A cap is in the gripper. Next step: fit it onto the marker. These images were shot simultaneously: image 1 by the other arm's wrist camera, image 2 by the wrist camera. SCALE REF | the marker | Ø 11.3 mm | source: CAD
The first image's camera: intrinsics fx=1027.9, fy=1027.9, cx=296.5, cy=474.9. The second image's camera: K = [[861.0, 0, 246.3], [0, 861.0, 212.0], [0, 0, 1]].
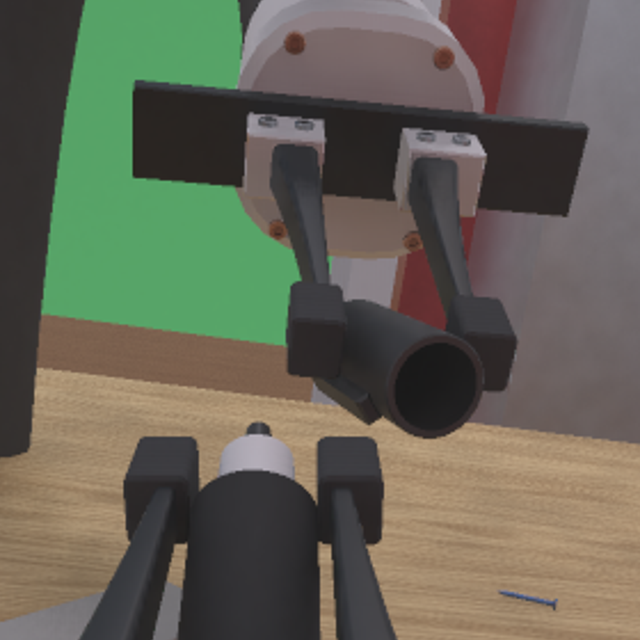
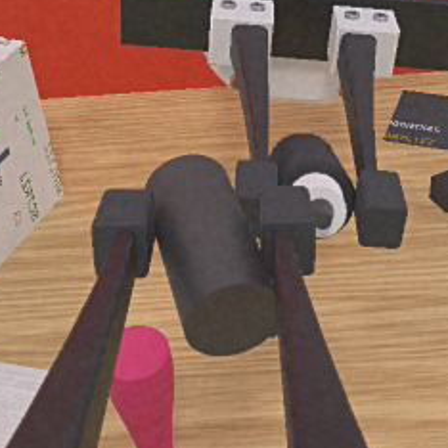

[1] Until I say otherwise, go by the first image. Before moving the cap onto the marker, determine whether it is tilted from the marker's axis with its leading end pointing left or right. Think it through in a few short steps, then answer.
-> Leading end at (436, 387)
30 mm back along its center line: (362, 347)
If it were straight, that would be at (418, 273)
The difference has a component of 58.4 px left
At about 6.02 px/mm, that's 58.4 / 6.02 = 9.7 mm
Its tail end leans asin(9.7 / 30) = 19° that way, so its leading end points right
Answer: Right
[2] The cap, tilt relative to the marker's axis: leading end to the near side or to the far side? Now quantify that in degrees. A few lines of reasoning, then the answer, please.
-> Leading end at (436, 387)
30 mm back along its center line: (362, 347)
If it were straight, that would be at (418, 273)
The difference has a component of 57.1 px to the far side
At about 5.01 px/mm, that's 57.1 / 5.01 = 11.4 mm
Its tail end leans asin(11.4 / 30) = 22° that way, so its leading end points to the near side
Answer: Near side, 22 degrees
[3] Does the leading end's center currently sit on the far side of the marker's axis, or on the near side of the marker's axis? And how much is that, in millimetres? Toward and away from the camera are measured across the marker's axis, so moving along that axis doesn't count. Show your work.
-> The first image: leading end at (436, 387), marker at (258, 430)
The second image: leading end at (186, 188), marker at (323, 221)
Let g be the gap along the axis, d the offset away from the first image's camera, and s the offset to the right in the first image
s ≈ 25.6 mm
In the first image it looks 7.4 mm out along the axis: 0.65 g - 0.75 d + 0.1 s = 7.4
In the second image it looks -13.9 mm out along the axis: 0.27 g + 0.83 d - 0.48 s = -13.9
Solving: g = 3.8 mm, d = -3.2 mm
Answer: Near side, 3.2 mm
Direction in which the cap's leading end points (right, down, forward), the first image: [0.29, 0.30, -0.91]
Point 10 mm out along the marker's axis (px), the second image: (328, 235)
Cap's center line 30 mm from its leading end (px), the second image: (229, 307)
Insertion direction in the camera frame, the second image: [-0.01, -0.24, 0.97]
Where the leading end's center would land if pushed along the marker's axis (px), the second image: (187, 184)
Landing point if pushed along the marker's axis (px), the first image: (438, 404)
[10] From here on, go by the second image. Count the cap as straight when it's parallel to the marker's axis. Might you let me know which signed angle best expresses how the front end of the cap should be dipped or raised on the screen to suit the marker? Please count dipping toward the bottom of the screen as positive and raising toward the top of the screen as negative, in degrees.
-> +25°
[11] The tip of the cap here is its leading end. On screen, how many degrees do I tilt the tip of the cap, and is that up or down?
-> 25°, down
